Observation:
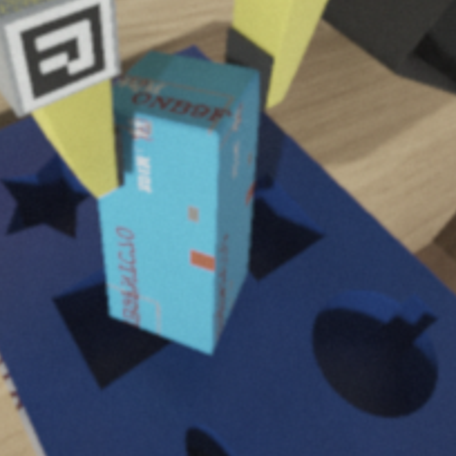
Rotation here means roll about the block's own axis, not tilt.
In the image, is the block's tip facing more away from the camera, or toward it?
away
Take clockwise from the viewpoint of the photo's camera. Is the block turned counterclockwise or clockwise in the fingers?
counterclockwise
